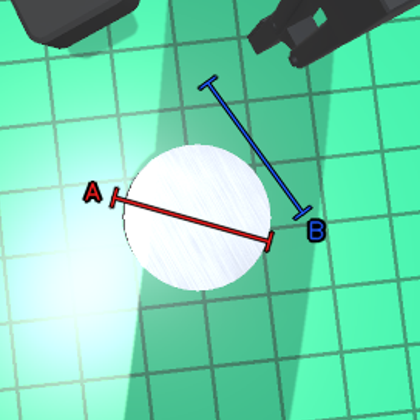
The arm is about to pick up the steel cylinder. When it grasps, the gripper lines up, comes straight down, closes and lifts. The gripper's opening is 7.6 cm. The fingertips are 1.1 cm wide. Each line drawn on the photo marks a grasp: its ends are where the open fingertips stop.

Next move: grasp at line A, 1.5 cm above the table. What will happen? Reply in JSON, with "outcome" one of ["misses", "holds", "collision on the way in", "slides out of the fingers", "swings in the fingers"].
{"outcome": "holds"}
